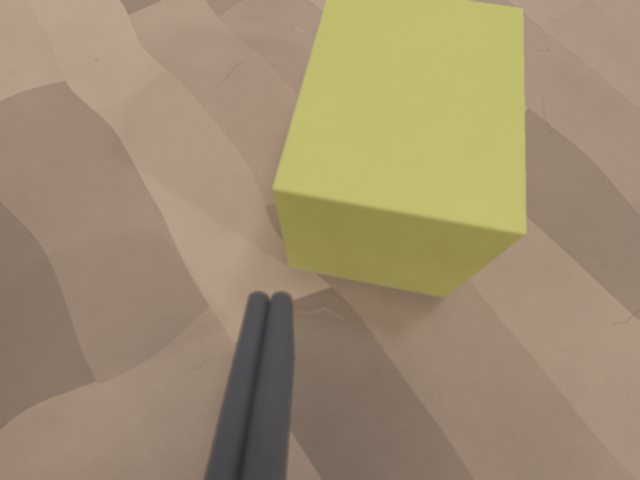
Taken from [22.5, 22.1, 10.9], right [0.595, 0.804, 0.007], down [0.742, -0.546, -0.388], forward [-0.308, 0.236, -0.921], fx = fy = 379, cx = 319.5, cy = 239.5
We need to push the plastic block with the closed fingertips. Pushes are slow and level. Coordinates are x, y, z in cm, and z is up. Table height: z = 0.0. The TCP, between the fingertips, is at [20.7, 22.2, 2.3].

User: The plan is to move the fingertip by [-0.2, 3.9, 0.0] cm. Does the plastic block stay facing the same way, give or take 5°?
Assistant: No

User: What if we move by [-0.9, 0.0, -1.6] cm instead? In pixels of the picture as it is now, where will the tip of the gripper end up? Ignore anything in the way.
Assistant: [260, 313]

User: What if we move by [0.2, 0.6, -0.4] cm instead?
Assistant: [298, 325]

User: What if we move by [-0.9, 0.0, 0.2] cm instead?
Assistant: [248, 294]
